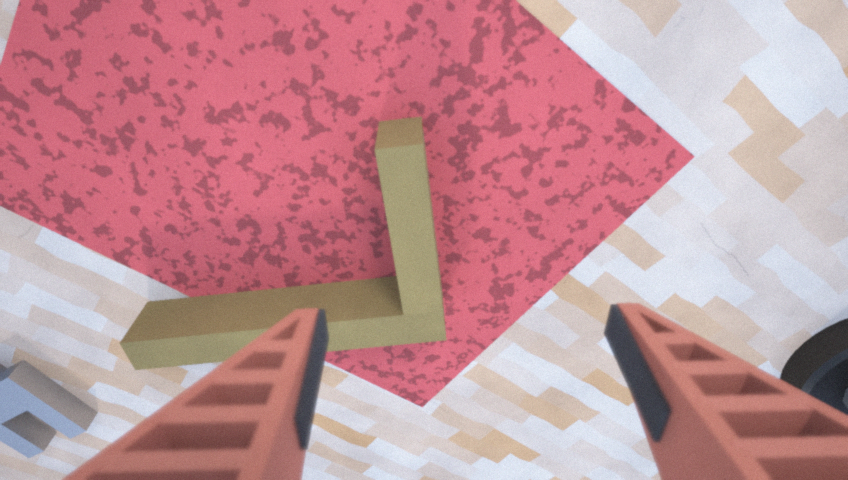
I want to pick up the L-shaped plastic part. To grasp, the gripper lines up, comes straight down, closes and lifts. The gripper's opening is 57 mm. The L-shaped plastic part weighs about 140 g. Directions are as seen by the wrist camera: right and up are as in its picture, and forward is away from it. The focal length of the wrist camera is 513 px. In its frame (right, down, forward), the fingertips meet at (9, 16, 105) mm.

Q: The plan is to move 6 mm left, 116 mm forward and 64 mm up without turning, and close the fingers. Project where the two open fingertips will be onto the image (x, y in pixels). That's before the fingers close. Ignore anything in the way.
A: (364, 129) and (497, 127)

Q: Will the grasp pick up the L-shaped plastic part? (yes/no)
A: yes
